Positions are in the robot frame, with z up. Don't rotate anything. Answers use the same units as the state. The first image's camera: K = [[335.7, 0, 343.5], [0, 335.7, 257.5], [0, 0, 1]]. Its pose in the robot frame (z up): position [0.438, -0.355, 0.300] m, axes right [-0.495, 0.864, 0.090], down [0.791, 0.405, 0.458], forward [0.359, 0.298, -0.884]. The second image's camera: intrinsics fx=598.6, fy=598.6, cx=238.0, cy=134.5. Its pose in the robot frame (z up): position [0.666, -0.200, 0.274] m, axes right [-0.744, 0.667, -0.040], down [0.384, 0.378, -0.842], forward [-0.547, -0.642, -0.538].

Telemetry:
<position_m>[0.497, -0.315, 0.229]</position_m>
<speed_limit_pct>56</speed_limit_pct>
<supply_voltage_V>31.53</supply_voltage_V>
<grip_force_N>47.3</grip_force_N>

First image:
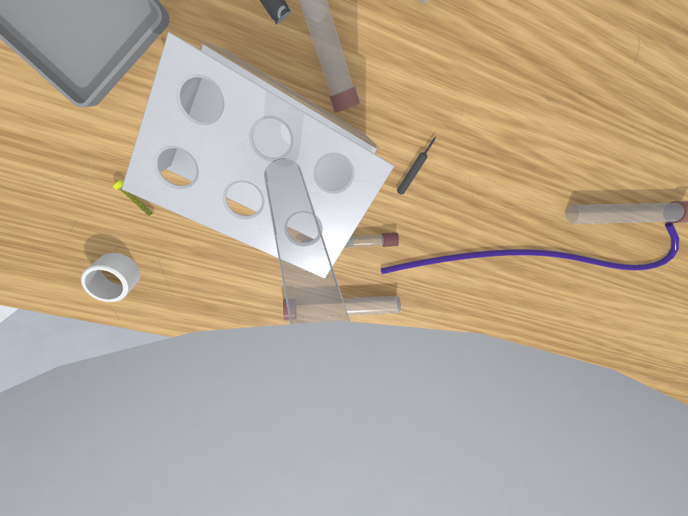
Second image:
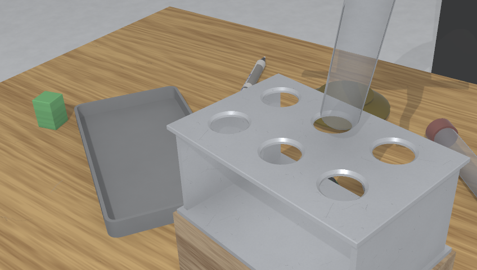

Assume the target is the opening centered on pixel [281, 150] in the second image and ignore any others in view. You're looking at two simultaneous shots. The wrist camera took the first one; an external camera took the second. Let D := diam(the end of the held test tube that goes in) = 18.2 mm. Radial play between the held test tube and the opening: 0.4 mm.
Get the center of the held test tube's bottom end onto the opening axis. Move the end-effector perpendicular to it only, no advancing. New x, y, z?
[0.523, -0.327, 0.229]
